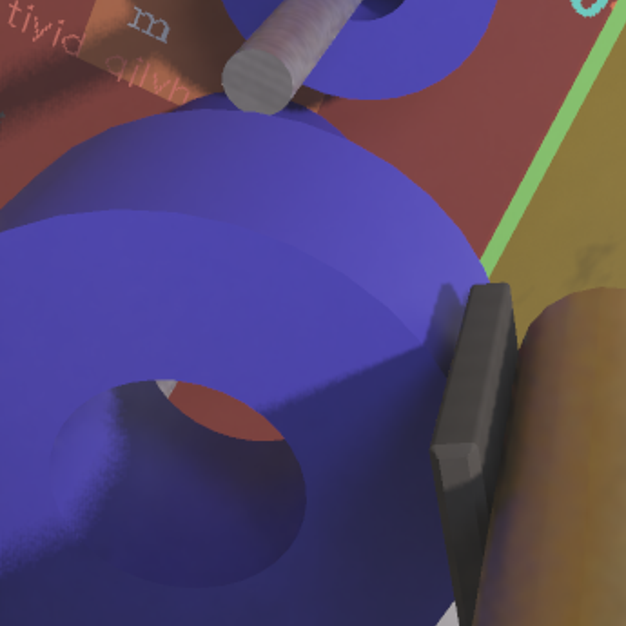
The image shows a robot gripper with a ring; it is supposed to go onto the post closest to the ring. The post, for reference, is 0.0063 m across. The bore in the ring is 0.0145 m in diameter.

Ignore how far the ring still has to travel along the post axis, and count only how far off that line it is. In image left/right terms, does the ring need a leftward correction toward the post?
Yes
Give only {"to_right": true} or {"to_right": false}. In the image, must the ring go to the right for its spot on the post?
{"to_right": false}
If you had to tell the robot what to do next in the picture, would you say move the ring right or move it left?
I'd say move it left.
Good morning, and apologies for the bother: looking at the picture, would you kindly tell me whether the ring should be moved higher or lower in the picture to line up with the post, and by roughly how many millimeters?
Higher, by 6.8 mm
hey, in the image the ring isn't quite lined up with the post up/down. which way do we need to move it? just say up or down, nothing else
up
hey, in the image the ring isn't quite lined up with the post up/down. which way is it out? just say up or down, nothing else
down
